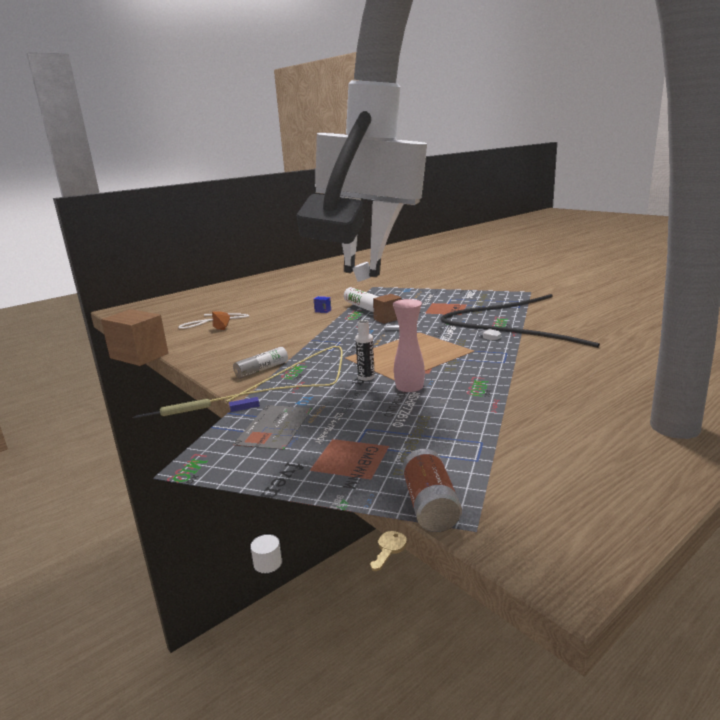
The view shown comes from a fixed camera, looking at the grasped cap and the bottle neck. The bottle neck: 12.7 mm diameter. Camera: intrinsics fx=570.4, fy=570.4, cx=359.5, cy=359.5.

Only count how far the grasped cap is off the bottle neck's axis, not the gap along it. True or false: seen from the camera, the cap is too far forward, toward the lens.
False
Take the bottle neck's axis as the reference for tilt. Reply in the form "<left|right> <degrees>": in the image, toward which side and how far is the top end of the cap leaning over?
left 17
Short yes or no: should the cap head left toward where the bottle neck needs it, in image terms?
Yes
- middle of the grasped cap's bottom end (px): (365, 278)
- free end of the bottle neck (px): (363, 321)
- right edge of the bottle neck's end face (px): (368, 321)
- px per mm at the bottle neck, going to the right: 0.9
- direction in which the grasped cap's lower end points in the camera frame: [0.35, 0.91, 0.24]
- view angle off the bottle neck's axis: 72 degrees
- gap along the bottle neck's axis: 48.0 mm
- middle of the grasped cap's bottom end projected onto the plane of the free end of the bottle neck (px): (367, 318)
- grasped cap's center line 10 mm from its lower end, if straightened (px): (364, 270)
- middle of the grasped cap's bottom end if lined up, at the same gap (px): (360, 281)
